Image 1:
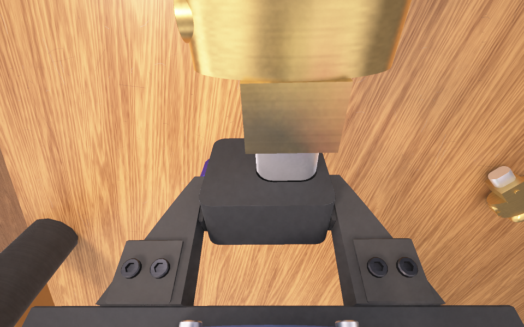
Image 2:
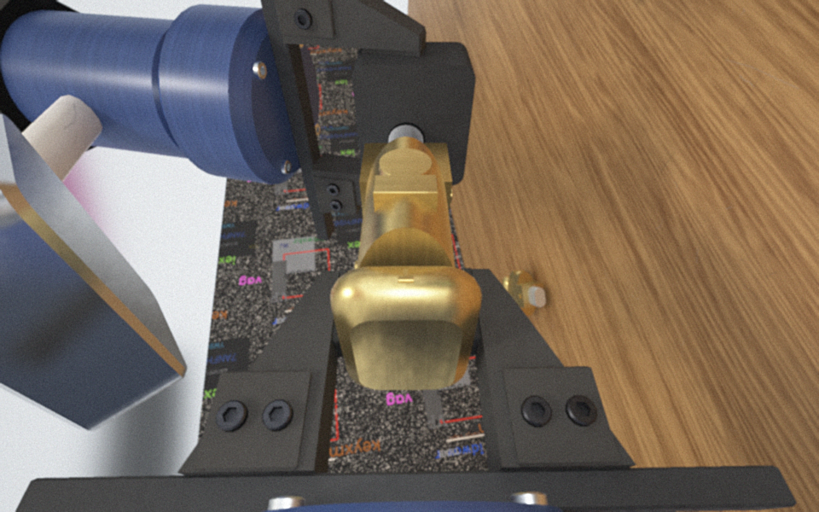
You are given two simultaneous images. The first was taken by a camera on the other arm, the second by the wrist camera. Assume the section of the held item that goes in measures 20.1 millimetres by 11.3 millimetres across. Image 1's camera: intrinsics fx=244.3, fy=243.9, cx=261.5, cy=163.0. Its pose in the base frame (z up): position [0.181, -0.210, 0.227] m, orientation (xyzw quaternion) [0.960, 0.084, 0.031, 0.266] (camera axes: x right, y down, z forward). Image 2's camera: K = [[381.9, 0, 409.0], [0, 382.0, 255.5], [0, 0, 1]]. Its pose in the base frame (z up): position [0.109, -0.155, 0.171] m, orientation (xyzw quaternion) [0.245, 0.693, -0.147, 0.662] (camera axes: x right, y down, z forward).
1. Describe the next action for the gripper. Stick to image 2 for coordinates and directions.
It's lined up and straight, so guide it straight in.

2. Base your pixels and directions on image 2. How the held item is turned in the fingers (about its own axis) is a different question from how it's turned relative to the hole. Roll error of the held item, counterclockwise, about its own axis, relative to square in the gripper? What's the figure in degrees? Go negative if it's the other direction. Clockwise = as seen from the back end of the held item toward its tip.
0
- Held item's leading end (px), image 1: (286, 169)
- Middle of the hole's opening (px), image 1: (286, 169)
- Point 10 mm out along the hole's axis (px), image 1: (287, 145)
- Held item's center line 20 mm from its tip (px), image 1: (288, 116)
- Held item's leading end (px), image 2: (405, 151)
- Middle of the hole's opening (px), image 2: (406, 151)
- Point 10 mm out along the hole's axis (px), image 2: (406, 168)
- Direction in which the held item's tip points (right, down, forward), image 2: [-0.01, -0.72, 0.69]
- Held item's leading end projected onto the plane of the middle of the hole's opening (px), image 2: (405, 151)
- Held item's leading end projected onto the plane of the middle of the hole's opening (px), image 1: (285, 170)

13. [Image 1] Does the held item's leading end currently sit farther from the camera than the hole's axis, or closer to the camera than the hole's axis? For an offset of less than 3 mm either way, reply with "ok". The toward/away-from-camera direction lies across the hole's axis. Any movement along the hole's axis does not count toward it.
ok
